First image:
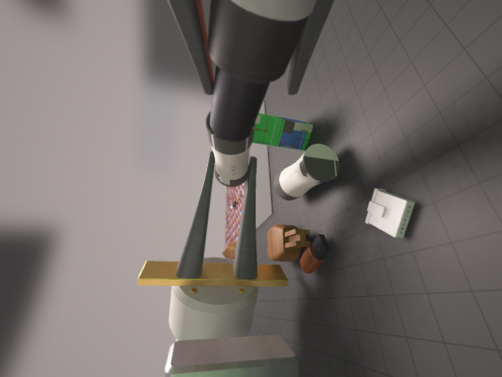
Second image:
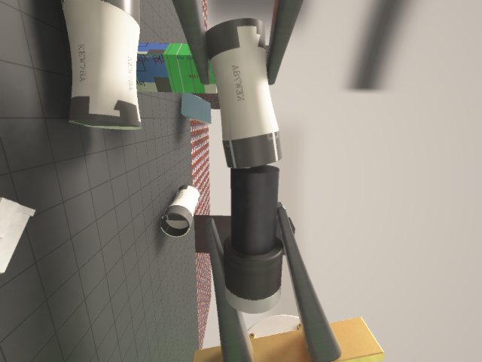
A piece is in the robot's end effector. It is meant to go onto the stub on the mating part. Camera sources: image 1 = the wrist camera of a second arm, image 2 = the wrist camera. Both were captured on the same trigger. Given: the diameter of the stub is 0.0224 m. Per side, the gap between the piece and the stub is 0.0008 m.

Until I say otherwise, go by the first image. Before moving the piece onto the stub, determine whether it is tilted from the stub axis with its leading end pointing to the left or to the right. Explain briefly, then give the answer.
Leading end at (230, 121)
50 mm back along its center line: (231, 168)
If it were straight, that would be at (219, 167)
The difference has a component of 12.2 px to the right
At about 1.36 px/mm, that's 12.2 / 1.36 = 9.0 mm
Its back end leans asin(9.0 / 50) = 10° that way, so its leading end points to the left
Answer: Left
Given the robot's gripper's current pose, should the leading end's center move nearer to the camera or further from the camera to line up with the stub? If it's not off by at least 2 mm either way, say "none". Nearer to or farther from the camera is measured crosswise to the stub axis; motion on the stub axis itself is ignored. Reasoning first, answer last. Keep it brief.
The first image: leading end at (230, 121), stub at (231, 124)
The second image: leading end at (254, 161), stub at (254, 168)
Let g be the gap along the axis, d the offset away from the first image's camera, and s the offset to the right in the first image
s ≈ -0.8 mm
In the first image it looks -1.3 mm out along the axis: 0.67 g - 0.74 d = -1.3
In the second image it looks 3.2 mm out along the axis: 0.98 g + 0.19 d - 0.04 s = 3.2
Solving: g = 2.5 mm, d = 4.0 mm
Answer: Nearer
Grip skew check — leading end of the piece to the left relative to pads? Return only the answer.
Yes
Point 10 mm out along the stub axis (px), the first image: (228, 136)
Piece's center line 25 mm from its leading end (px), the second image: (245, 107)
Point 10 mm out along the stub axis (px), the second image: (255, 146)
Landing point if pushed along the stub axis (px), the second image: (254, 166)
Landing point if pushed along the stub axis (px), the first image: (231, 118)
